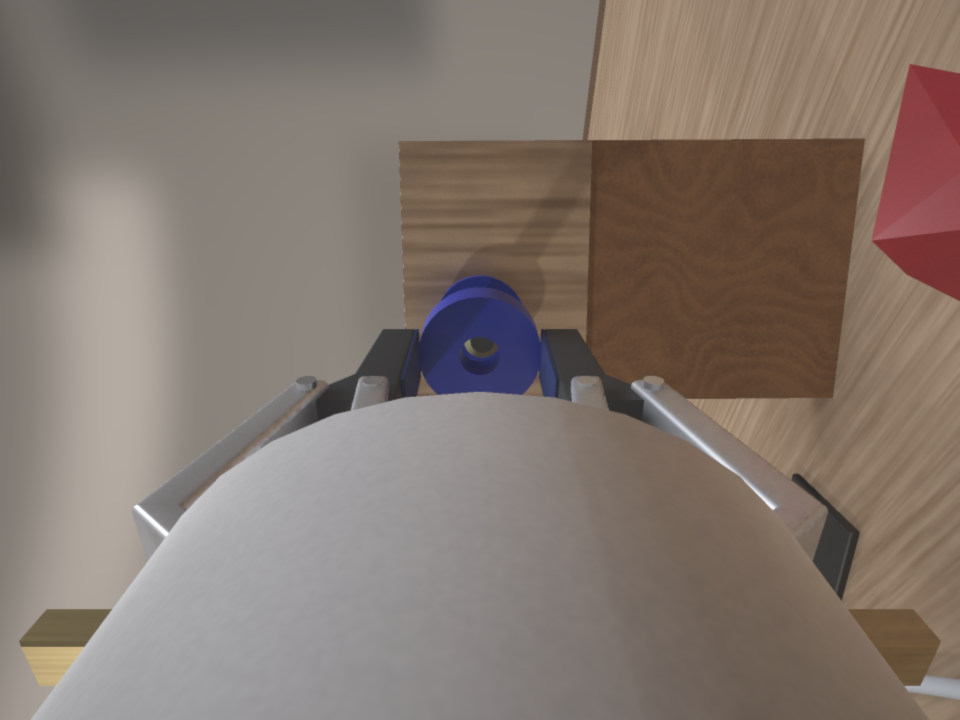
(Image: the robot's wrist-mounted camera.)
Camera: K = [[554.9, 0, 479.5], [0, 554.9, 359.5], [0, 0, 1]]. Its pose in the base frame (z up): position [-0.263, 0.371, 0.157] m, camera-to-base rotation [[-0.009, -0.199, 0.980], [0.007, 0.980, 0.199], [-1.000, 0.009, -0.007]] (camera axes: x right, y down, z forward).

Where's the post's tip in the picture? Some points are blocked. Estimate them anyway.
(482, 341)

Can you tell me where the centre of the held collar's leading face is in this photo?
(479, 343)

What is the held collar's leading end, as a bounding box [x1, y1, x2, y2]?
[421, 287, 538, 394]

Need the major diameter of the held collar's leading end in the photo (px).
117 px

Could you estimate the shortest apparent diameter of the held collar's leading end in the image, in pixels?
108 px

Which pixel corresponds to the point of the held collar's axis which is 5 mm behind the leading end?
(479, 349)

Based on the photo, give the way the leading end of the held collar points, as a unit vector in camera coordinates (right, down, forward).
[0.00, -0.41, 0.91]

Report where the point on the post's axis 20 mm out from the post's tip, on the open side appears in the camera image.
(483, 352)

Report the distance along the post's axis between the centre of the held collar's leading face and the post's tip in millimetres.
Unclear from nearly end-on: roughly 0 to 12 mm. A side view would help.

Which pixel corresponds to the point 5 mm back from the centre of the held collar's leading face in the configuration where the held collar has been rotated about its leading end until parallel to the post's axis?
(480, 346)

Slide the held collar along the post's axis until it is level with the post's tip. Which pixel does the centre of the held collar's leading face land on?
(479, 340)

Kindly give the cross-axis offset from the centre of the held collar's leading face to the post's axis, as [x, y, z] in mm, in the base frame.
[0.0, 0.1, -0.8]

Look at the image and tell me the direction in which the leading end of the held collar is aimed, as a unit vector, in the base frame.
[0.98, -0.22, -0.01]

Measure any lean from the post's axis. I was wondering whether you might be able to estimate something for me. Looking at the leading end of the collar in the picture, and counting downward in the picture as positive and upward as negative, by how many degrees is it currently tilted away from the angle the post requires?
-13°

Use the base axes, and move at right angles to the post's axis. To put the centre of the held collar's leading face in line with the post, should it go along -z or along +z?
-z

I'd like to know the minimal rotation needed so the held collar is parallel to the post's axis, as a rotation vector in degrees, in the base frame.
[0, -1, 13]

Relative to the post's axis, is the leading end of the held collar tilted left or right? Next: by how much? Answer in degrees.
0°
